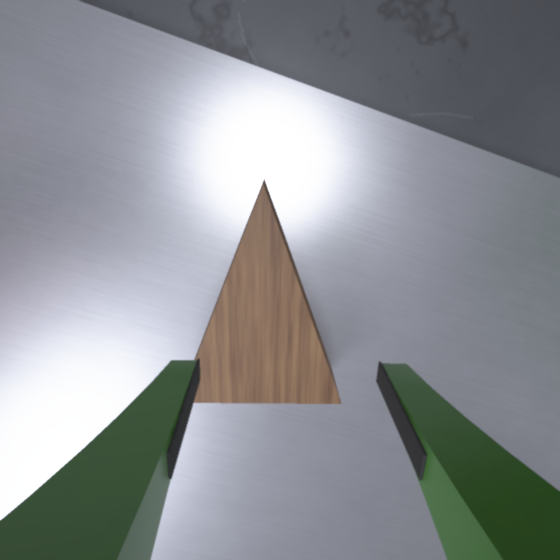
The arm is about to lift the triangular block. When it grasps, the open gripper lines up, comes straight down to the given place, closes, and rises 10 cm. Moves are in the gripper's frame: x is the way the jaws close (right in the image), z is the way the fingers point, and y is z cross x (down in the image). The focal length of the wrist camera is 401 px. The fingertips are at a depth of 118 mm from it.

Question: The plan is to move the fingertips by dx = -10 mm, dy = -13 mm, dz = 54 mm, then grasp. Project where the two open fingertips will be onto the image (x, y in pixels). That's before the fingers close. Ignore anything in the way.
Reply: [195, 268] and [322, 271]

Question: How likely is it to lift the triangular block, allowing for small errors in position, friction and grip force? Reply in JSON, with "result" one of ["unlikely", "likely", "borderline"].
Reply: {"result": "likely"}

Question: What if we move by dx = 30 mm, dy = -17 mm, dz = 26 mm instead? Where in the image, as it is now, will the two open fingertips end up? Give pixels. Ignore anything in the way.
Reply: [298, 284] and [448, 288]

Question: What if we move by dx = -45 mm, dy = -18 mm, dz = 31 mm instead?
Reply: [83, 273] and [234, 277]

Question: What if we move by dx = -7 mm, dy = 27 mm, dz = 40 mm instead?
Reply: [202, 371] and [328, 373]
